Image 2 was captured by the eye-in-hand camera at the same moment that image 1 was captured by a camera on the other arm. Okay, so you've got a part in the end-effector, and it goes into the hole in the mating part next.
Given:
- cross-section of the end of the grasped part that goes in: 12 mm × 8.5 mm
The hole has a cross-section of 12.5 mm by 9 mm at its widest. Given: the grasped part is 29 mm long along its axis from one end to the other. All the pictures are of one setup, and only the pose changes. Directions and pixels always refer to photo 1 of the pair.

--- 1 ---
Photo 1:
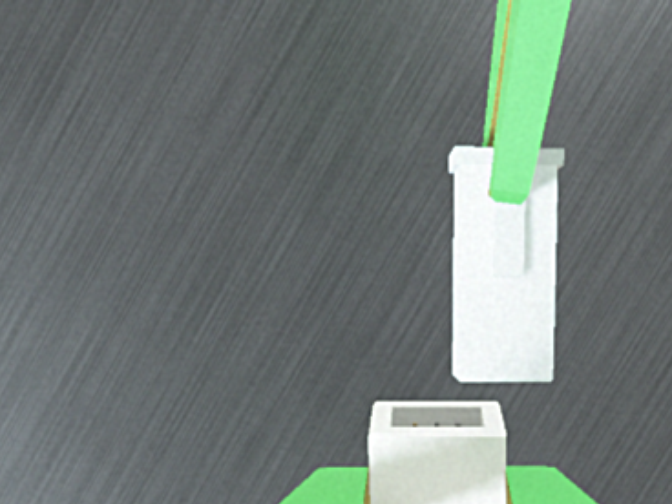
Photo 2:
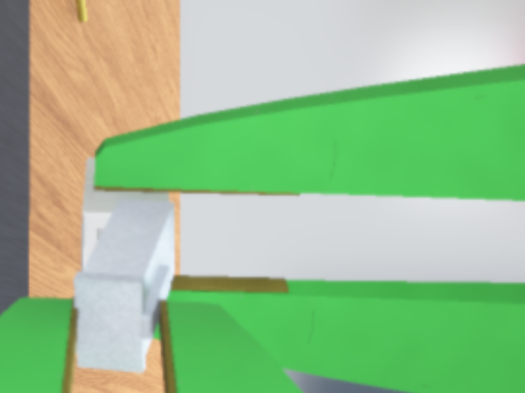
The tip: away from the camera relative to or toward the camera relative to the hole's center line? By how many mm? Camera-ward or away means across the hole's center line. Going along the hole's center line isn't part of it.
toward, 2.9 mm
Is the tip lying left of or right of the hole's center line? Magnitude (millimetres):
right, 8.5 mm
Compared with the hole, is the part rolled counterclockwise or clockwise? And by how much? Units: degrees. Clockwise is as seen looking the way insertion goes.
counterclockwise, 3.1 degrees
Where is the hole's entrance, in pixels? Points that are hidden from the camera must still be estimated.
[436, 416]
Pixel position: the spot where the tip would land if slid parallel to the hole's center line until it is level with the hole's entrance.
[500, 423]
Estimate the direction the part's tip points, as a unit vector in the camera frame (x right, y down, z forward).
[-0.01, 0.99, 0.13]

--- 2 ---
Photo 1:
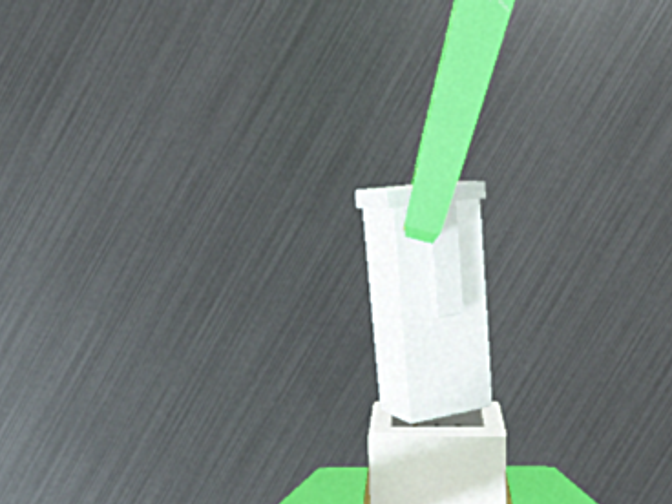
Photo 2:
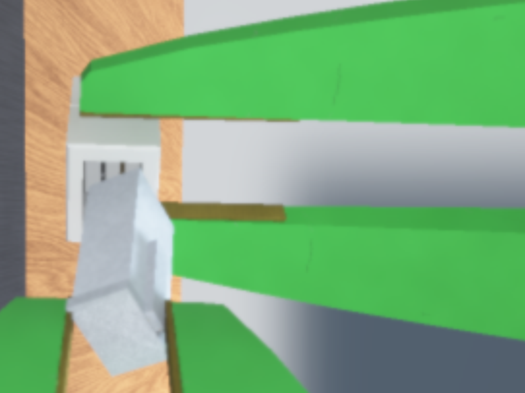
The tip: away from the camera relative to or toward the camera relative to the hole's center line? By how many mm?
toward, 3.1 mm
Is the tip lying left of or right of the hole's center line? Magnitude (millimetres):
left, 0.1 mm
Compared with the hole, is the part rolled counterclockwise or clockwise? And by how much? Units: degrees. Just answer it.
counterclockwise, 27.8 degrees
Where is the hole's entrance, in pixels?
[436, 416]
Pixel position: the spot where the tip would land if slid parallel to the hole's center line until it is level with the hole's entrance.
[436, 423]
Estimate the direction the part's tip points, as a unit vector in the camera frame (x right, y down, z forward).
[0.07, 0.96, 0.27]

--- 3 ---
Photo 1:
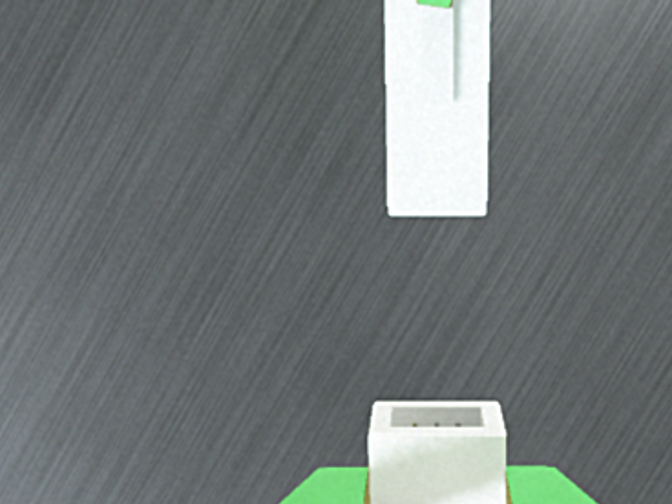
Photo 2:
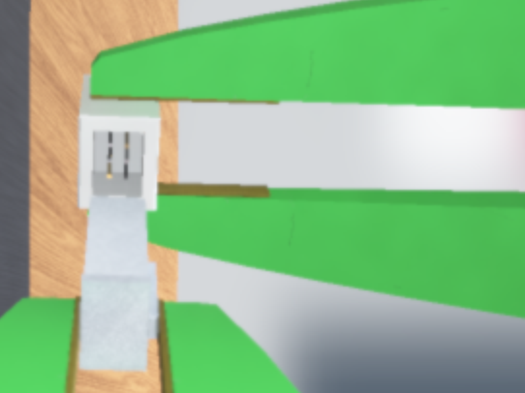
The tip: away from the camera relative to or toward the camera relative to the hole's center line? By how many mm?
0.0 mm
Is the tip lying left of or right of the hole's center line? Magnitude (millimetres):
0.0 mm
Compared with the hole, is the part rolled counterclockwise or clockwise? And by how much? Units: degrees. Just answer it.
0.0 degrees
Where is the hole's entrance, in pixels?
[436, 416]
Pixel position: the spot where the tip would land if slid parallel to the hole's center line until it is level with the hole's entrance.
[436, 416]
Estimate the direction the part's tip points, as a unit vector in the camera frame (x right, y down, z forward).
[0.00, 0.95, 0.32]

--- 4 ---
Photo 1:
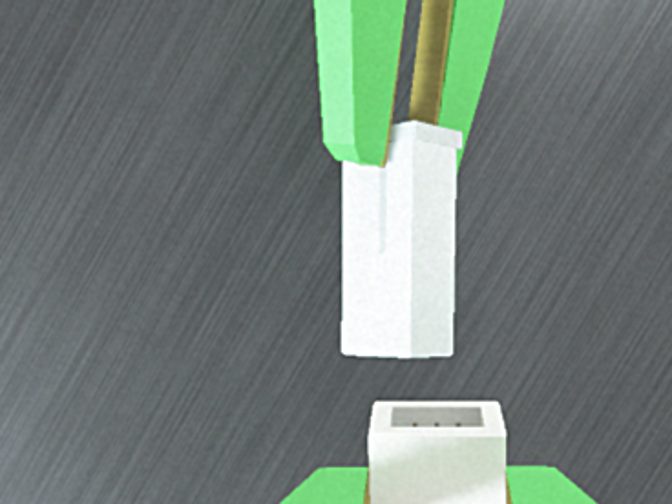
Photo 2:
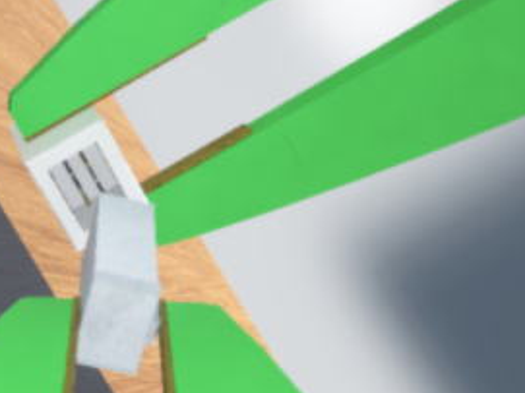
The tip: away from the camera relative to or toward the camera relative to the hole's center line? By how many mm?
toward, 0.3 mm
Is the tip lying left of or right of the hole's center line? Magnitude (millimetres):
left, 5.3 mm
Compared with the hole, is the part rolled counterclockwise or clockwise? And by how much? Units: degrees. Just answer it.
clockwise, 41.1 degrees
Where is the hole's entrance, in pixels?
[436, 416]
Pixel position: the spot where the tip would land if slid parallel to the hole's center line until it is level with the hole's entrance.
[398, 417]
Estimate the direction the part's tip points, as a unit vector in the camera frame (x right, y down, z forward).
[-0.01, 0.99, 0.10]

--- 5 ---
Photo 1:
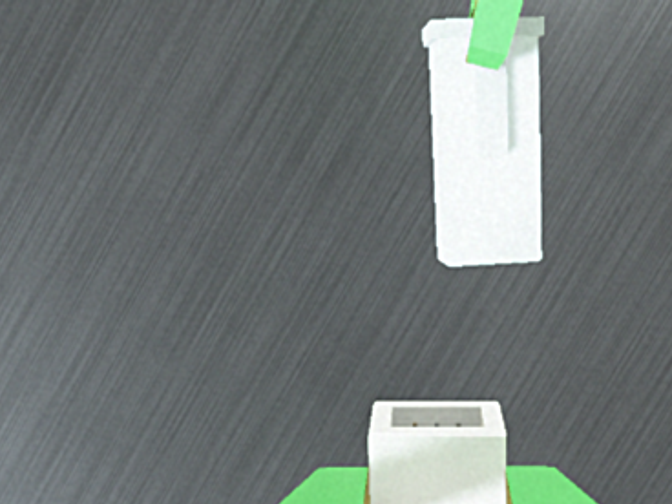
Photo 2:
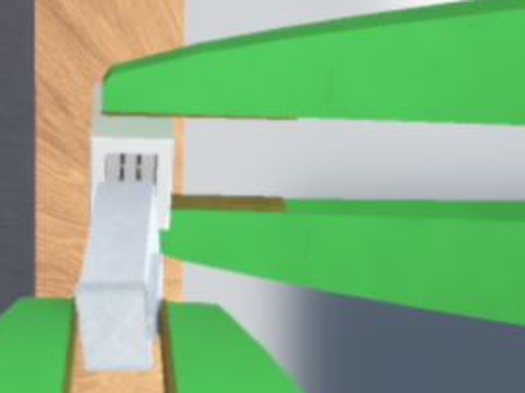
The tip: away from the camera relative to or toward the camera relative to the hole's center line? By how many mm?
away, 0.6 mm
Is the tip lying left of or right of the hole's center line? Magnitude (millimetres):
right, 6.7 mm
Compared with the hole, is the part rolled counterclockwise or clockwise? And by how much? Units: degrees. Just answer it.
counterclockwise, 6.7 degrees
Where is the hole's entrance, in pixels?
[436, 416]
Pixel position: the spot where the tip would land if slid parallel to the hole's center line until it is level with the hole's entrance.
[485, 415]
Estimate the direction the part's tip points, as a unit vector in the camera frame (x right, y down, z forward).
[0.04, 0.97, 0.25]

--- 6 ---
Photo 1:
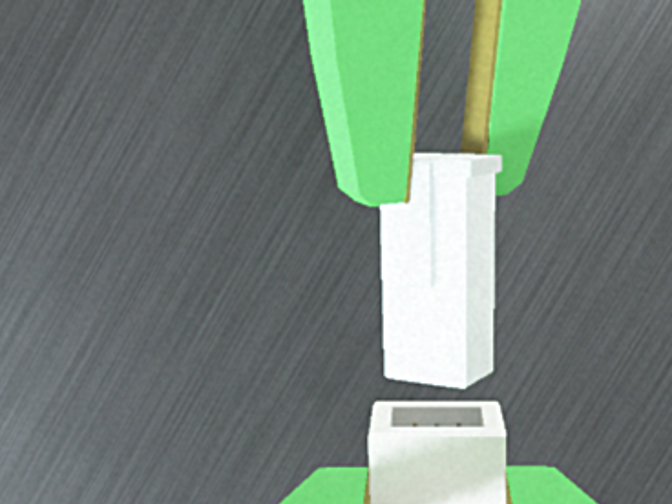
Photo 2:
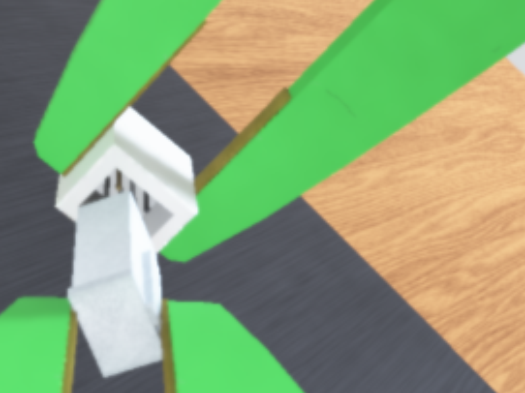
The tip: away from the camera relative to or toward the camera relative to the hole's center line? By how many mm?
away, 1.8 mm
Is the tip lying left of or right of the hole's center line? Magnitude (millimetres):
right, 0.4 mm
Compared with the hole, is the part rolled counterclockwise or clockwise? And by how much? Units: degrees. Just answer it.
clockwise, 28.6 degrees
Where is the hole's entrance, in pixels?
[436, 416]
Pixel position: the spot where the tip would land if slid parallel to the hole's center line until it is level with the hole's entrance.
[439, 412]
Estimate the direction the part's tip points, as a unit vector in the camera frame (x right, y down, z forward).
[0.01, 0.95, 0.32]
